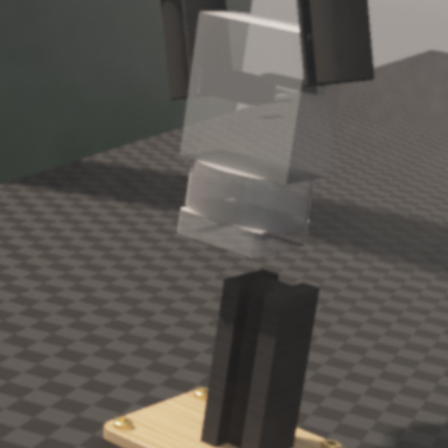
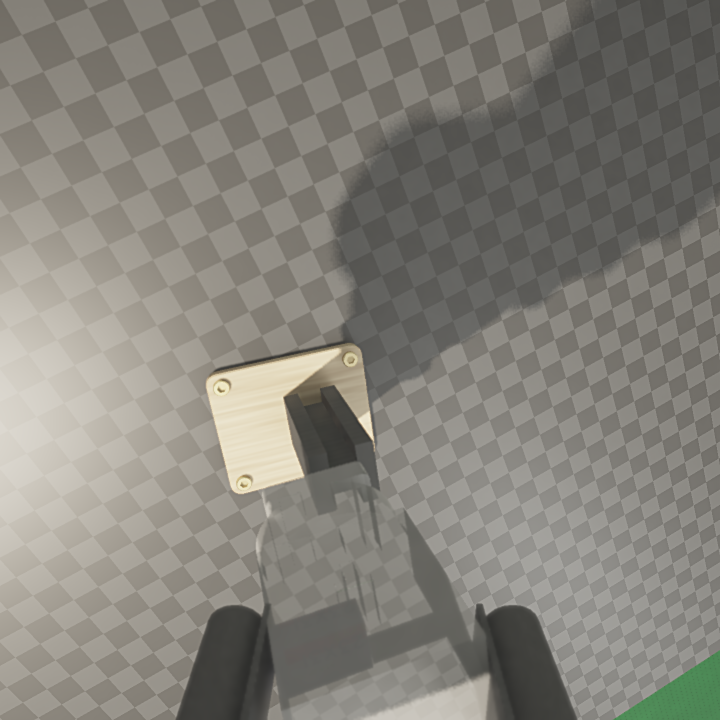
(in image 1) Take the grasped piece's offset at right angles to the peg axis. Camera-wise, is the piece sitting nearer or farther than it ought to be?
farther

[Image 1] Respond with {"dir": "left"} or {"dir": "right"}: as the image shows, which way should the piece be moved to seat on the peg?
{"dir": "right"}

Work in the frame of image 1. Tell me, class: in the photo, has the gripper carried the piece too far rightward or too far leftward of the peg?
It has carried it too far leftward.

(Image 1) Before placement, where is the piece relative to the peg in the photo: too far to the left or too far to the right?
It's too far to the left.
